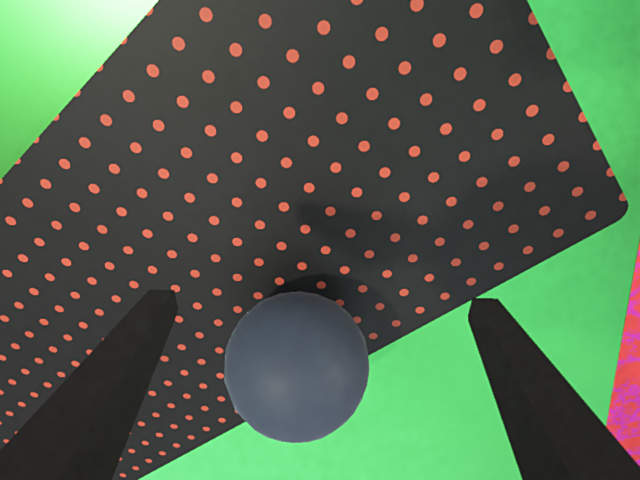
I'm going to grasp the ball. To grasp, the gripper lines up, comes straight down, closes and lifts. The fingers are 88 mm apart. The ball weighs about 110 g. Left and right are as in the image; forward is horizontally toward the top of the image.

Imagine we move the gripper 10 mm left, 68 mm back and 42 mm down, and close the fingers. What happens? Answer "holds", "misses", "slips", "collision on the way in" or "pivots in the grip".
holds

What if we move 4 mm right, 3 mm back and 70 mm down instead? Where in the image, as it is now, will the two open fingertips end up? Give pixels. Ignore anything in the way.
(234, 203) and (432, 208)

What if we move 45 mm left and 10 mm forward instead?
(15, 269) and (319, 276)
